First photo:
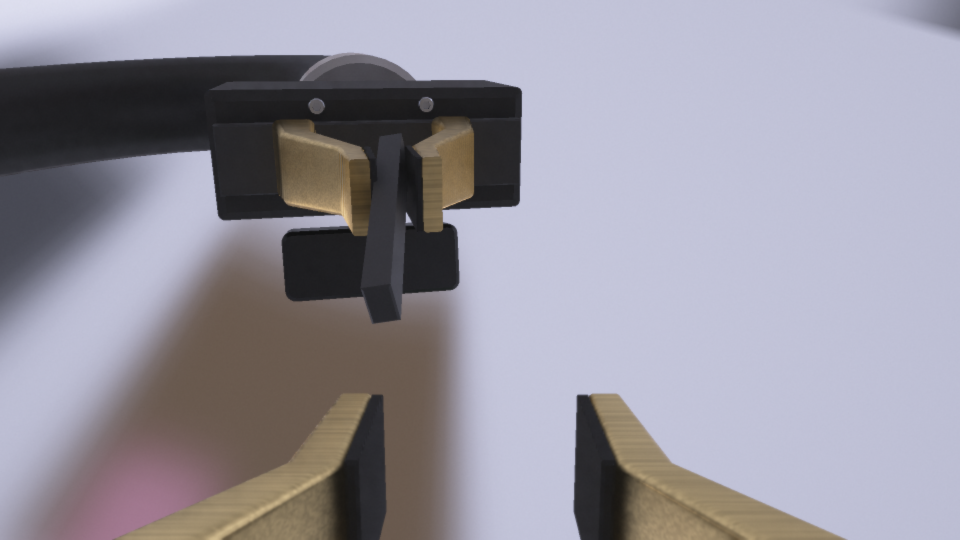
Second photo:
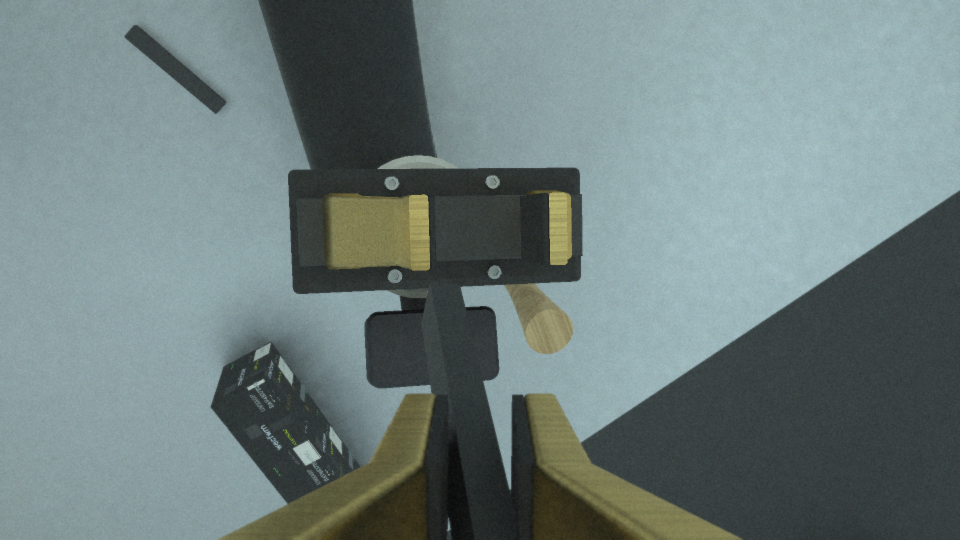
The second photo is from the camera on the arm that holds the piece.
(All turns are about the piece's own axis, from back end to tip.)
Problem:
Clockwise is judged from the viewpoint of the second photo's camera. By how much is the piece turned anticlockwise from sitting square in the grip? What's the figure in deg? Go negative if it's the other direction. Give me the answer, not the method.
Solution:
-13
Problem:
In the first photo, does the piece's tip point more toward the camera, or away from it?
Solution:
Toward
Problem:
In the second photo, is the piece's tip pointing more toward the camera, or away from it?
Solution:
Away
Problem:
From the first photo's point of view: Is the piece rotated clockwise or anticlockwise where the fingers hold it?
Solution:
Anticlockwise
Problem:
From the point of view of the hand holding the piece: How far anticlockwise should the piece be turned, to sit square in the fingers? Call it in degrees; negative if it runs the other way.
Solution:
13
